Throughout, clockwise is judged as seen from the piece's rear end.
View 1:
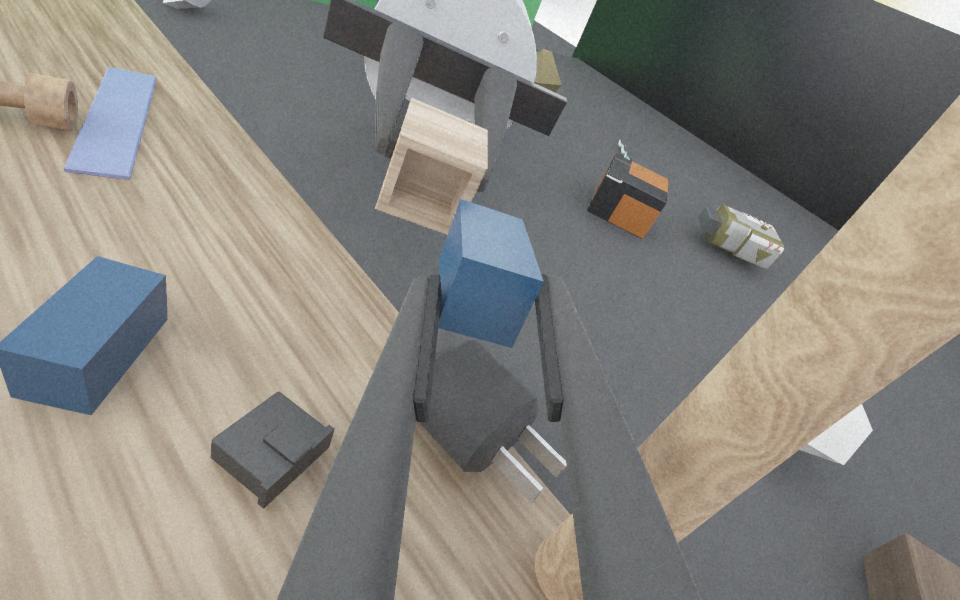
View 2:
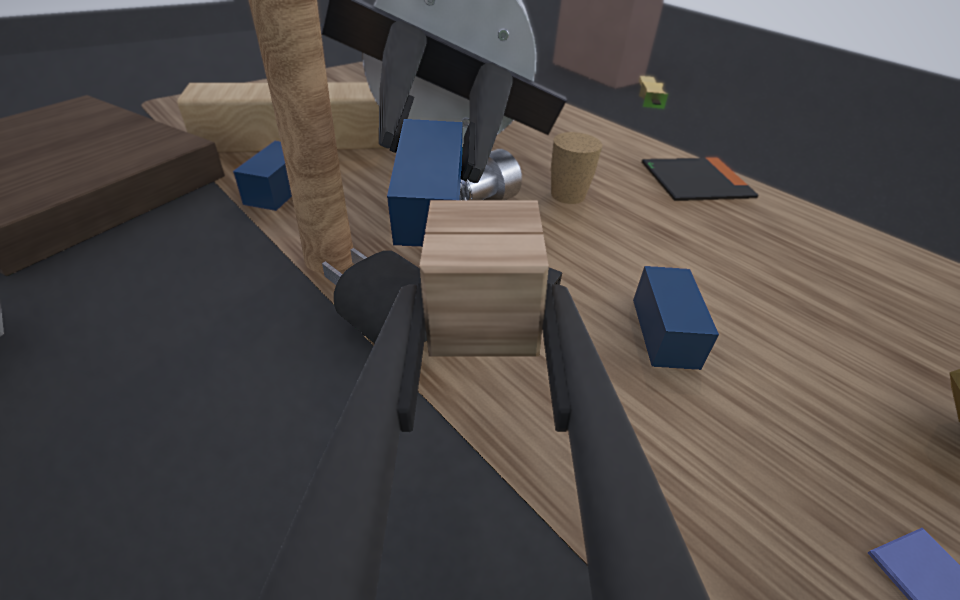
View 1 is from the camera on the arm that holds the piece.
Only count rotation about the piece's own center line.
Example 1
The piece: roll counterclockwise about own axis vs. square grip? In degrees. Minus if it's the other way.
-20
